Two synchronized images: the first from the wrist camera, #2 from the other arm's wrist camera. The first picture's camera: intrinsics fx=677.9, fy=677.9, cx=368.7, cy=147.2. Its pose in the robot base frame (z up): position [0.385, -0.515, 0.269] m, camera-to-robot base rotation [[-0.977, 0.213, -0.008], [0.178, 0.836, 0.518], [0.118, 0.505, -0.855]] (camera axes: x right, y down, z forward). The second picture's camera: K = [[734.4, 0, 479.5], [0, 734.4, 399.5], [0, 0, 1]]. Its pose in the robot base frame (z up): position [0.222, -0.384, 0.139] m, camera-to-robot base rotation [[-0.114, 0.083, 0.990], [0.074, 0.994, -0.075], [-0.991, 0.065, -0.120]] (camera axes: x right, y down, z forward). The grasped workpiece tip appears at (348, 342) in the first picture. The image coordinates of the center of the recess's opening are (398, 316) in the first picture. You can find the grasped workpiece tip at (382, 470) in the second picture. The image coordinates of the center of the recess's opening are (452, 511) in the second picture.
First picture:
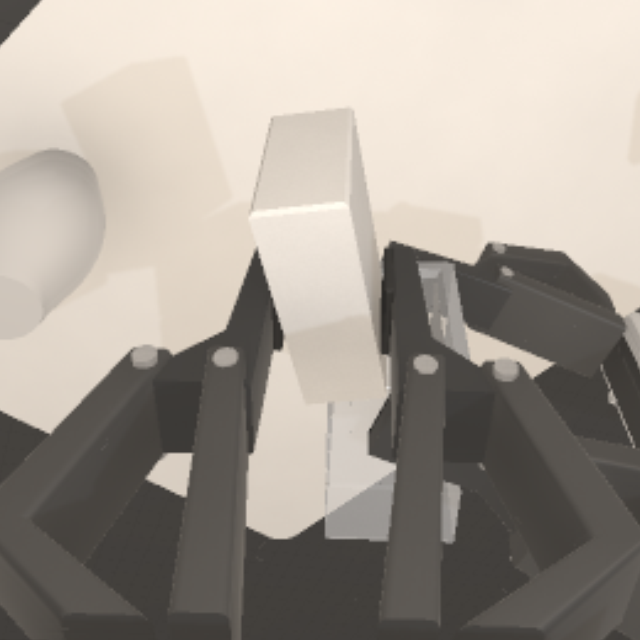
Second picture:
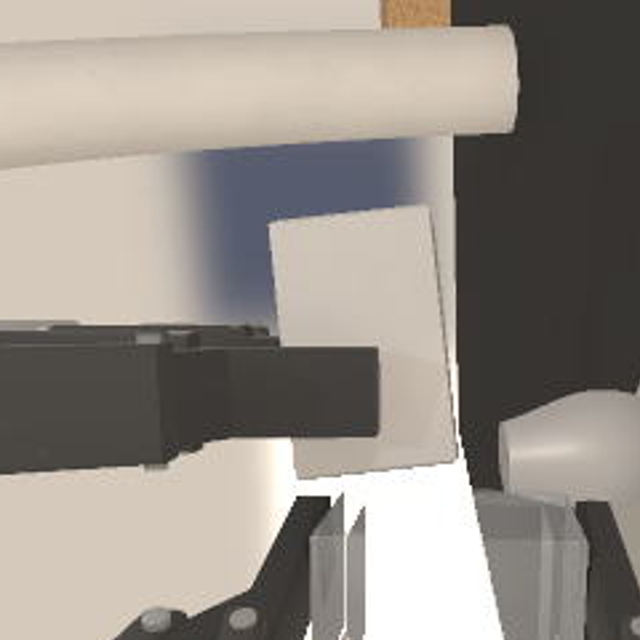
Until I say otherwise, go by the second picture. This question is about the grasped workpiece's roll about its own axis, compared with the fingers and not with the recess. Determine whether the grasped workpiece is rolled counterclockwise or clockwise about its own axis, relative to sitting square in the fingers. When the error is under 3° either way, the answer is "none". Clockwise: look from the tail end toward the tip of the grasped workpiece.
none
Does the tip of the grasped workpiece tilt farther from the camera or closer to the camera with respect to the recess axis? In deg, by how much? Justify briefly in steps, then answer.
If it were straight, the grasped workpiece would be seen about 76° from end-on
It's seen about 87° from end-on
Its tail end leans 87 - 76 = 11° farther from the camera, so its tip points closer to the camera
Answer: 11° closer
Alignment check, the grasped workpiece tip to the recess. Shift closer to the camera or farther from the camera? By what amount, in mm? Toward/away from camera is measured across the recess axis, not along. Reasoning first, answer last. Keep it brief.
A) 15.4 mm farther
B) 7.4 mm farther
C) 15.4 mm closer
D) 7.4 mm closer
The second picture: tip at (382, 470), recess at (452, 511)
The first picture: tip at (348, 342), recess at (398, 316)
Let g be the gap along the axis, d the offset away from the second picture's camera, and s the offset to the right in the second picture
s ≈ -16.3 mm
In the second picture it looks 9.5 mm out along the axis: 0.96 g + 0.29 d + 0.02 s = 9.5
In the first picture it looks -12.5 mm across the axis (right is positive): -0.99 d - 0.17 s = -12.5
Solving: g = 5.6 mm, d = 15.4 mm
Answer: C
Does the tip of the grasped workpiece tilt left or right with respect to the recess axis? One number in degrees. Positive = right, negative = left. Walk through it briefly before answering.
Tip at (382, 470)
50 mm back along its center line: (360, 264)
If it were straight, that would be at (383, 258)
The difference has a component of 25.6 px left
At about 4.27 px/mm, that's 25.6 / 4.27 = 6.0 mm
Its tail end leans asin(6.0 / 50) = 7° that way, so its tip points right
Answer: 7
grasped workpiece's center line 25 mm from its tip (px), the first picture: (332, 273)
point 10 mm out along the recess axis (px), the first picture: (400, 288)
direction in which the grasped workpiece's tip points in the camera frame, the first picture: [0.14, 0.82, 0.55]
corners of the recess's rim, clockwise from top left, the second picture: (365, 493), (543, 497), (553, 531), (347, 527)
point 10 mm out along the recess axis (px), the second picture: (453, 467)
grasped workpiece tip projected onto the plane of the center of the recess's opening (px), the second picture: (382, 492)
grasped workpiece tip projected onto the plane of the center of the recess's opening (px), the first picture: (347, 357)
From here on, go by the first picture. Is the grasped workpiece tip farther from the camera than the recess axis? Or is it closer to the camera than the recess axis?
closer
